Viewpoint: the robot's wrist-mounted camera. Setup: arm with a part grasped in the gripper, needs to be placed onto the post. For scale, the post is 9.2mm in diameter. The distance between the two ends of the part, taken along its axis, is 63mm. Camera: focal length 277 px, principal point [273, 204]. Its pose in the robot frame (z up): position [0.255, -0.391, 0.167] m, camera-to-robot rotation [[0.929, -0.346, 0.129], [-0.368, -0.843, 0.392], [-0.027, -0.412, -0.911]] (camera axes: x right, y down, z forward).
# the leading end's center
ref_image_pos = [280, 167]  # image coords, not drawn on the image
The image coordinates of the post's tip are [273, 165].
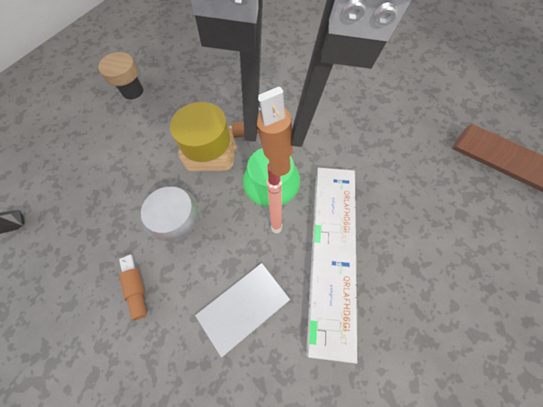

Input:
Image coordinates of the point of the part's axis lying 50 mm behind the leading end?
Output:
[272, 114]
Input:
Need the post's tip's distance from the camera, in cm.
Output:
19.0 cm
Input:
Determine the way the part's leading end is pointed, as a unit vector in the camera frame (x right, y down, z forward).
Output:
[0.10, 0.42, 0.90]
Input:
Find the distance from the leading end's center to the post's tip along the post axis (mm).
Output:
0.7 mm
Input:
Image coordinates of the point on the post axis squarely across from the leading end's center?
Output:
[273, 164]
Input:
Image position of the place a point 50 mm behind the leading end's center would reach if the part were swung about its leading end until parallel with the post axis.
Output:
[280, 114]
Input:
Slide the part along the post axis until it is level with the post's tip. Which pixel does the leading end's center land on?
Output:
[280, 168]
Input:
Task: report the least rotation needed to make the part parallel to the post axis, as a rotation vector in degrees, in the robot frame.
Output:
[2, 4, 0]
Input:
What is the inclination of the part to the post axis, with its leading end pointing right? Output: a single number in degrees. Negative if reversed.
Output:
4
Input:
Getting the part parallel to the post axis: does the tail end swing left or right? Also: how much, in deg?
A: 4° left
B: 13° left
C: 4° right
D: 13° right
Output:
C
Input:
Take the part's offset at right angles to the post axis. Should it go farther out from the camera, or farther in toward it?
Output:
Farther out from the camera, 2.6 mm.
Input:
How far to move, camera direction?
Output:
2.6 mm away from the camera.
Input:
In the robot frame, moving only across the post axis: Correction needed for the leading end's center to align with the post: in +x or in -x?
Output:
-x
